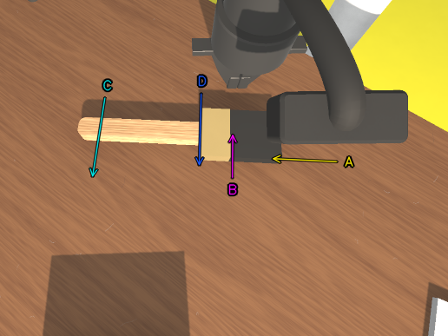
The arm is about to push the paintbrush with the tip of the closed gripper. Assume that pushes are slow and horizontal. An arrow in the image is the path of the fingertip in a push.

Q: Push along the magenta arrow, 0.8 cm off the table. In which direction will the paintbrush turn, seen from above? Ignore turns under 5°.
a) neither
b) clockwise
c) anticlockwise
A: c
